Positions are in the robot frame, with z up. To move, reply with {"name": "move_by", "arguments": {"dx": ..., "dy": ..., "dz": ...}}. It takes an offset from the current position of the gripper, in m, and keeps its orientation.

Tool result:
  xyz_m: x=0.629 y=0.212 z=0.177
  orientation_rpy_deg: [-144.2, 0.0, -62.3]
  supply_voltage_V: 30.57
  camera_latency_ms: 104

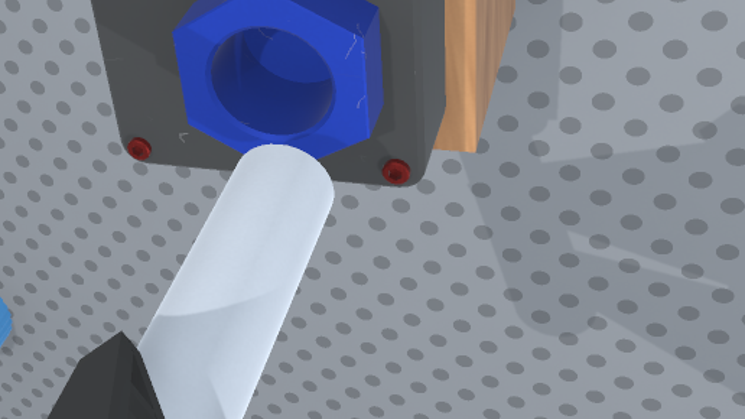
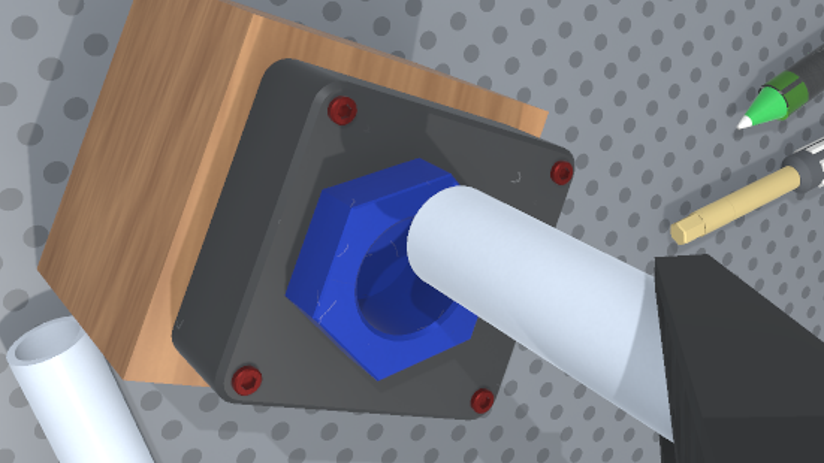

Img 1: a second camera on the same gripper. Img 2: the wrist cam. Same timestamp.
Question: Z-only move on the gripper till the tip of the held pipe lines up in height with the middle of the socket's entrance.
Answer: {"name": "move_by", "arguments": {"dx": 0.000, "dy": 0.000, "dz": -0.015}}
